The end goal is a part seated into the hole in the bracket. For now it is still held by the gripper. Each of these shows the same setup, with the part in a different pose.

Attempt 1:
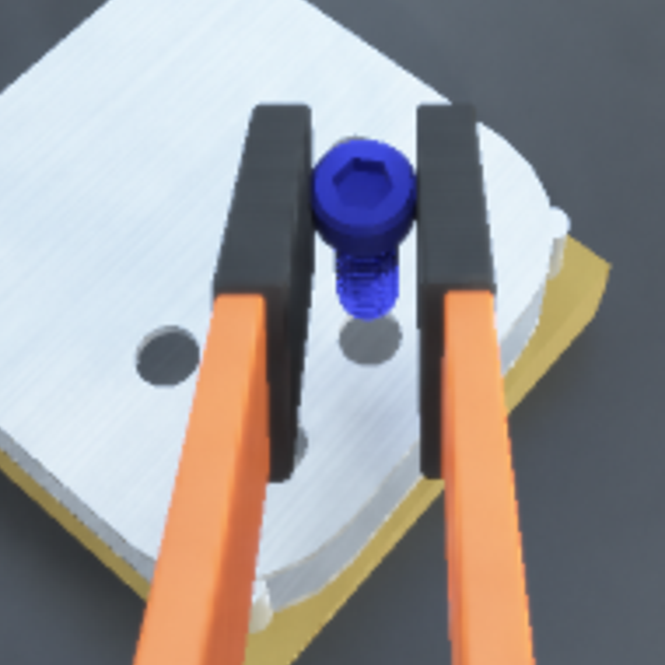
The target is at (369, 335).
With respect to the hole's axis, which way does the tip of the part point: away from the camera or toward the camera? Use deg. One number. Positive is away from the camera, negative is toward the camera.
0
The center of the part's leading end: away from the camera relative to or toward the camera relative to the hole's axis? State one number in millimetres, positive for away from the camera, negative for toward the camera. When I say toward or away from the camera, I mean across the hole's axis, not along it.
0.0
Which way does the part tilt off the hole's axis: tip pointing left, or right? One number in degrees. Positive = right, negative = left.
0
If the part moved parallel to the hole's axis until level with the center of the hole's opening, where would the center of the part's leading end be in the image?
(369, 335)

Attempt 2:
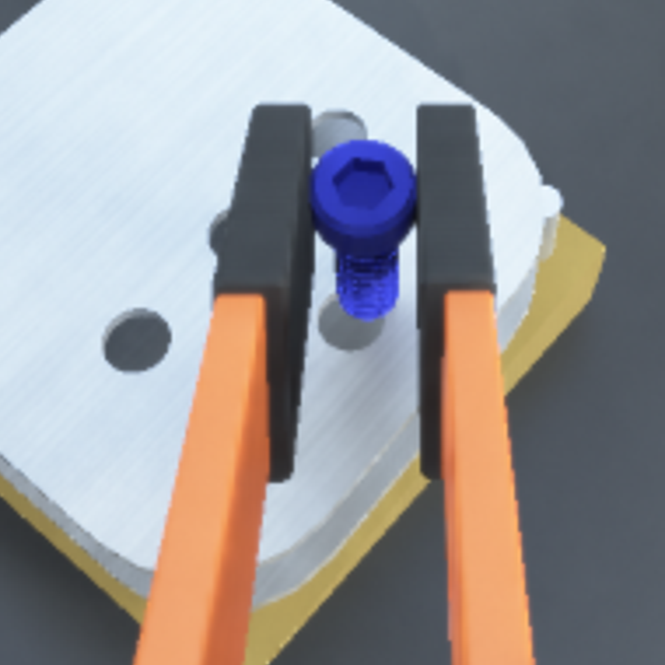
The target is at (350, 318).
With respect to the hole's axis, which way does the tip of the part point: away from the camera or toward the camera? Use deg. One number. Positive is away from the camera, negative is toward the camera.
0
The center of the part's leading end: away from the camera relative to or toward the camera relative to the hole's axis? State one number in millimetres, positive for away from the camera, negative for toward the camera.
2.6
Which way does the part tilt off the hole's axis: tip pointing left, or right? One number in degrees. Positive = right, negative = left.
0
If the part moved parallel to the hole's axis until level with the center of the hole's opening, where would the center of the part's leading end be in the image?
(368, 298)

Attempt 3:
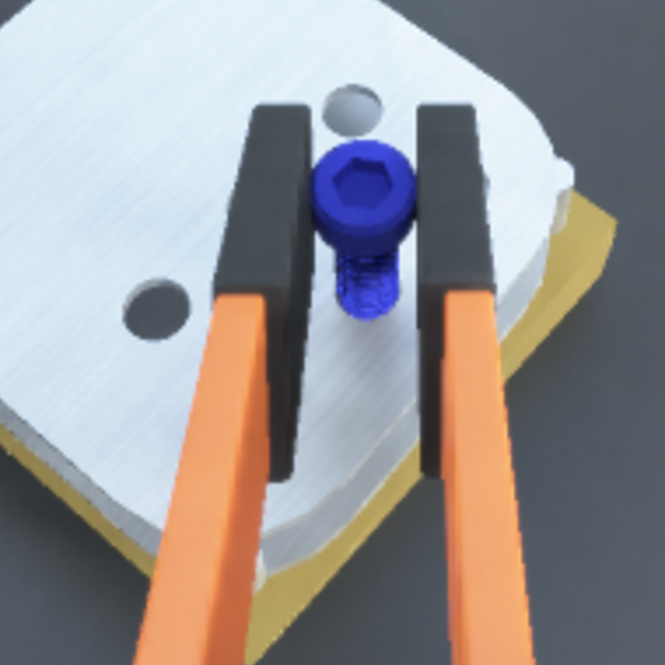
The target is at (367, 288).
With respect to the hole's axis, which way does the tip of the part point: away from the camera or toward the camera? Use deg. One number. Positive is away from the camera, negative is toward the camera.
0
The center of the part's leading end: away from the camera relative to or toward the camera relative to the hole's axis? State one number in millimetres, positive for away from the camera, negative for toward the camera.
-1.5
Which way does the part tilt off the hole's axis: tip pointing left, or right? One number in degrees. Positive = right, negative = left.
0
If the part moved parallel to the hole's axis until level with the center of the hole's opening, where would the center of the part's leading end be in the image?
(368, 299)

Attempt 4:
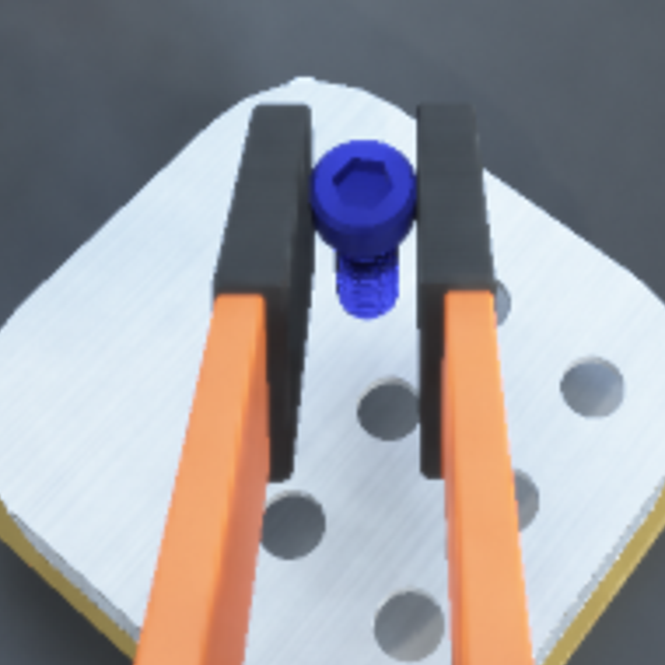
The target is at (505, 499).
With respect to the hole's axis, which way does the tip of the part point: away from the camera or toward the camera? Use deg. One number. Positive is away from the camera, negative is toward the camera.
0
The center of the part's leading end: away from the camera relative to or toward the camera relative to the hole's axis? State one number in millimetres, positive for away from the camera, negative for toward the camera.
21.8
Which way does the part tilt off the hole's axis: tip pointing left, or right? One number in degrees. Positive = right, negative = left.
0
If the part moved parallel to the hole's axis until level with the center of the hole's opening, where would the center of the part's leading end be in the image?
(369, 331)
